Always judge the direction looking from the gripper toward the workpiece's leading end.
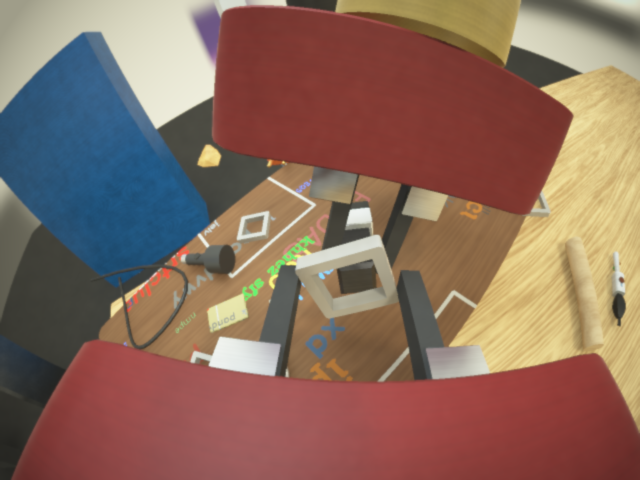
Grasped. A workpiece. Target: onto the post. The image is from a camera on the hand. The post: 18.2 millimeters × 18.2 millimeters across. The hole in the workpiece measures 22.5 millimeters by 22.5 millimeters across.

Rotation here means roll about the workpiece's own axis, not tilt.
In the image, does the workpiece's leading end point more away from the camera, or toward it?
away
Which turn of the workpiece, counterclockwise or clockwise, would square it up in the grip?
clockwise
